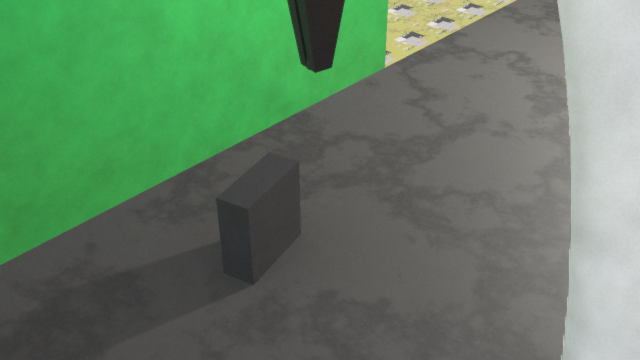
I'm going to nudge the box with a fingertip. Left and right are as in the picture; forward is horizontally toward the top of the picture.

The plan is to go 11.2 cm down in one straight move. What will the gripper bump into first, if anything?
Nothing
